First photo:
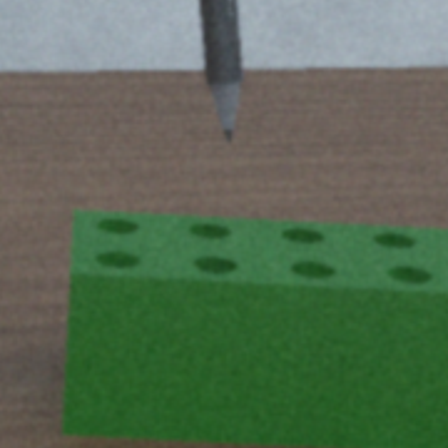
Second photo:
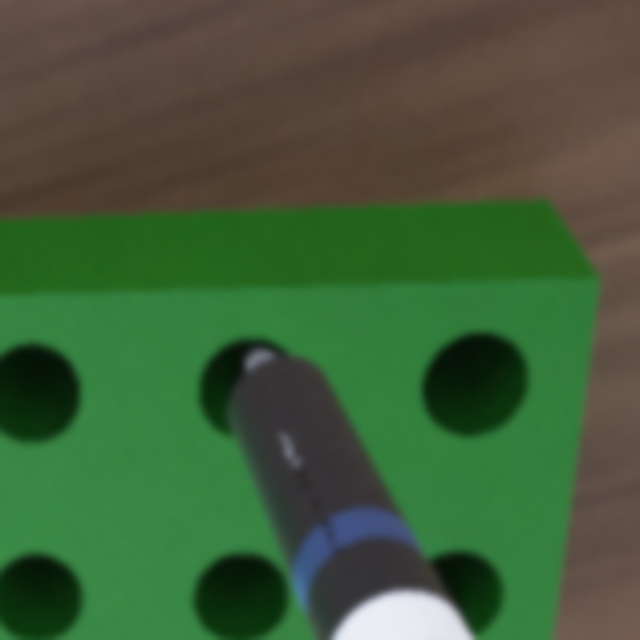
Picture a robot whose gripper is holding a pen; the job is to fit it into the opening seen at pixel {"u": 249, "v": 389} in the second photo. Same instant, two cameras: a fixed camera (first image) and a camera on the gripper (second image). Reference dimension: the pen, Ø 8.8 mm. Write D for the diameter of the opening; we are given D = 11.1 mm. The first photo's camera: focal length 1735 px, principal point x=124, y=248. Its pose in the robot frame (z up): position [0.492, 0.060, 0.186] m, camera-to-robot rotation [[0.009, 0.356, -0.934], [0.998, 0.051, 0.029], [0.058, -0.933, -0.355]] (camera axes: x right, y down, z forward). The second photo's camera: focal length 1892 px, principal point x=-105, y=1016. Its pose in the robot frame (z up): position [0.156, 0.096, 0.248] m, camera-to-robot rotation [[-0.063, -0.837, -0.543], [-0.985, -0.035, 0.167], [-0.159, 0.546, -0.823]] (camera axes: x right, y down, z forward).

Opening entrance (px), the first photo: x=215, y=264
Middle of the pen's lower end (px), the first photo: x=229, y=142
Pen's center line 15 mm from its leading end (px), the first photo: x=224, y=78
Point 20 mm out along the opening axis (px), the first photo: x=222, y=187
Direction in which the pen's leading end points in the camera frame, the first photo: [0.09, 0.95, 0.29]
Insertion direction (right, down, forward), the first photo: [-0.06, 0.93, 0.35]
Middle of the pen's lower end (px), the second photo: x=255, y=353
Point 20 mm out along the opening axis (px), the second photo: x=248, y=444
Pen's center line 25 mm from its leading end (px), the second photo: x=302, y=452
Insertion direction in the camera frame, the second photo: [0.16, -0.55, 0.82]
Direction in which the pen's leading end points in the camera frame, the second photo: [0.00, -0.60, 0.80]
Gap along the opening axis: 35 mm
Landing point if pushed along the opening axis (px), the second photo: x=256, y=267
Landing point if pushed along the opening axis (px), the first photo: x=217, y=284

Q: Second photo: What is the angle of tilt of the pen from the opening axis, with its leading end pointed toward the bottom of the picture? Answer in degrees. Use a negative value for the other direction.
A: -3

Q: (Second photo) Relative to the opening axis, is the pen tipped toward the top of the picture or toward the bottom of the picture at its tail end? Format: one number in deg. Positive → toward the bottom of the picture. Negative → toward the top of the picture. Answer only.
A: 3

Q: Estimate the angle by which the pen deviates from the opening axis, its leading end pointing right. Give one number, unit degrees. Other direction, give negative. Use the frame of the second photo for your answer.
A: -9

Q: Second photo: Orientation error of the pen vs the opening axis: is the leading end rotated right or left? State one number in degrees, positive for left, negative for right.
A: 9

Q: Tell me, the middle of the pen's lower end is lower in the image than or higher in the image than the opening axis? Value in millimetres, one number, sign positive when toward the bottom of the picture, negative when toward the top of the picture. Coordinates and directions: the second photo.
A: -13

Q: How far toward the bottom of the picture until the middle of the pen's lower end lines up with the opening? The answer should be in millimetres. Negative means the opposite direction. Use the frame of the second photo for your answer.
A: 13
